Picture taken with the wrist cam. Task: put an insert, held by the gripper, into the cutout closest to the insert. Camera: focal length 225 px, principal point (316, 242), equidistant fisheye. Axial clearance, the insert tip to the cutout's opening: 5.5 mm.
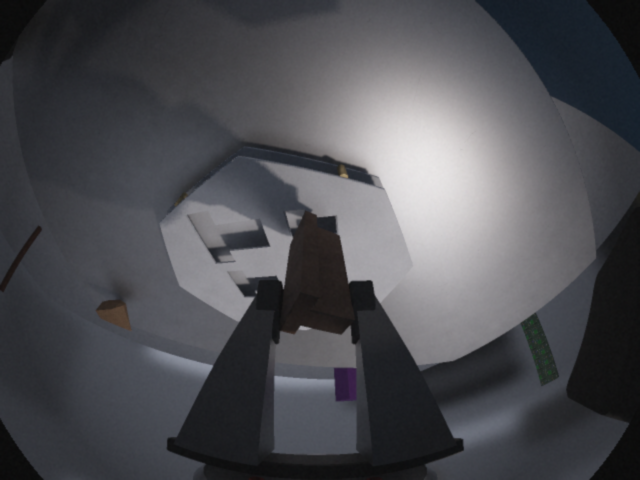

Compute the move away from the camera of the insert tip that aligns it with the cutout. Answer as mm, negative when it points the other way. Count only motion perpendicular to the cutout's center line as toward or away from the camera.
-1
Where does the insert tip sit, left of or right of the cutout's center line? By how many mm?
Right, 2 mm
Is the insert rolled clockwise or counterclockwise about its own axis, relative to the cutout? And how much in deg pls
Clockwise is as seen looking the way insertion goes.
Clockwise, 31.1°
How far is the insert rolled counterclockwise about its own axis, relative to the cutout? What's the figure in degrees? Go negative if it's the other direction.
-31.1
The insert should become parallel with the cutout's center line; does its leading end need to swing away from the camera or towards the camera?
Towards
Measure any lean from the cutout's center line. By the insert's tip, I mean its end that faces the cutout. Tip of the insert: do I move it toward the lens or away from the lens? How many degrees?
Toward the lens, 11.7°
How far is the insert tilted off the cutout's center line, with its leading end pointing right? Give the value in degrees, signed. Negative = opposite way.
0.3
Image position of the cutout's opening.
(313, 228)
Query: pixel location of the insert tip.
(316, 234)
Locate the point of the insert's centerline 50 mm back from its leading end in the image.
(318, 295)
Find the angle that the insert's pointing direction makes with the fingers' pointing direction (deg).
15.0°
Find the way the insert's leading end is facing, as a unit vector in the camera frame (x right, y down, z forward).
[-0.01, -0.55, 0.83]
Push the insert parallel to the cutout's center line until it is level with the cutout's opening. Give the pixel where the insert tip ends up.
(316, 229)
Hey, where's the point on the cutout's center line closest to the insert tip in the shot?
(313, 233)
